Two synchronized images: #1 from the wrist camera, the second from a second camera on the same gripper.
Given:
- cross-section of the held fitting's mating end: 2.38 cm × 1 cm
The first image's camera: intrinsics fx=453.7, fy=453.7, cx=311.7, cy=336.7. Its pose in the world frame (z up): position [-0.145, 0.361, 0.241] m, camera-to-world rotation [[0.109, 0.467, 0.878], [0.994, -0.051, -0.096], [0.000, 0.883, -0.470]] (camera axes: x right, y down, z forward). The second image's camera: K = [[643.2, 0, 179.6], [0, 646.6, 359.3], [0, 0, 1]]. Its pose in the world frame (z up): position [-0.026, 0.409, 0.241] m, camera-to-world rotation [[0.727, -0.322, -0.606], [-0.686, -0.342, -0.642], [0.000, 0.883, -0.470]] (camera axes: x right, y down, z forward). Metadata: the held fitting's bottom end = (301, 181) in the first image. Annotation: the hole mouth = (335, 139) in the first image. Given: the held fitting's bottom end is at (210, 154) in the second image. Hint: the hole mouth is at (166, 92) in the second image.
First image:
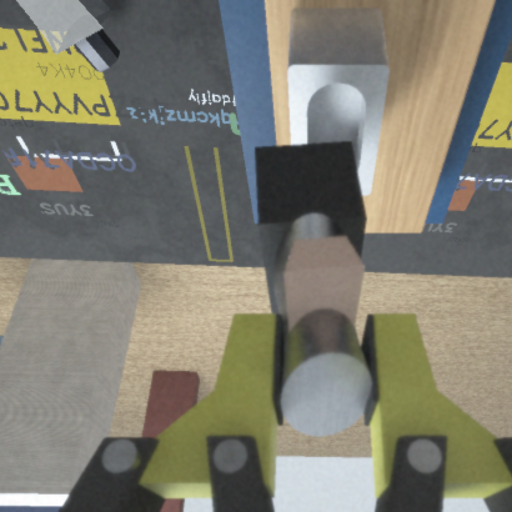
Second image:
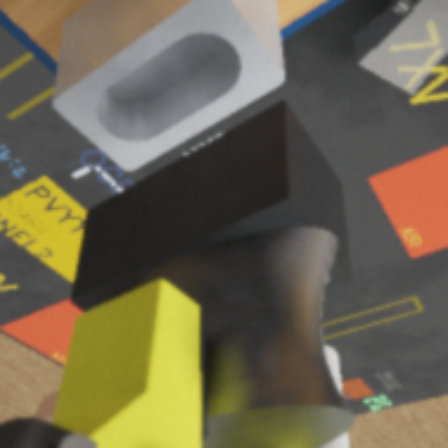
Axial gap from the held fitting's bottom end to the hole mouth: 9.4 mm
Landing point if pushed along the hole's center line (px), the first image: (301, 151)
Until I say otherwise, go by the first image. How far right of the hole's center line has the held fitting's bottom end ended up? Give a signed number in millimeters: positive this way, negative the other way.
-7.6
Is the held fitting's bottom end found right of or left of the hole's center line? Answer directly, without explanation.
Left
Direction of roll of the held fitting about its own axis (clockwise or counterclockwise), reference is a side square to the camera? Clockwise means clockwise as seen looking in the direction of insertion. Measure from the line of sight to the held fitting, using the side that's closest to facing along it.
Clockwise
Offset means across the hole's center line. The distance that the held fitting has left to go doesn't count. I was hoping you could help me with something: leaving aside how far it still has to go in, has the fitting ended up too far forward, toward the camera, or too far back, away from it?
back
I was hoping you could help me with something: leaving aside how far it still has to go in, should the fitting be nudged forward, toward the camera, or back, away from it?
forward
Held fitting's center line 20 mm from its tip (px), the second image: (206, 249)
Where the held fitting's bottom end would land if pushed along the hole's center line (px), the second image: (209, 112)
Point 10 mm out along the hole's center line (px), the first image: (336, 171)
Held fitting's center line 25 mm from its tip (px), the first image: (311, 274)
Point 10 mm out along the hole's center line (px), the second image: (165, 137)
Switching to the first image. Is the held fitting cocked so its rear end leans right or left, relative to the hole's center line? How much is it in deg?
5° right
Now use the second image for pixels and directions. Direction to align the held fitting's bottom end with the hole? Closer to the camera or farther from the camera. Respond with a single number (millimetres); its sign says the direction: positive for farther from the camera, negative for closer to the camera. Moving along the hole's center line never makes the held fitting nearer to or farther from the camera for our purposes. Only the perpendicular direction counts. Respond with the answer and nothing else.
-4.2
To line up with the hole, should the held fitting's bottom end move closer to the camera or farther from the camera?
Closer
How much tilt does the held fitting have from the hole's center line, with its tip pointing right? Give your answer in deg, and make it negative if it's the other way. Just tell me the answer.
3
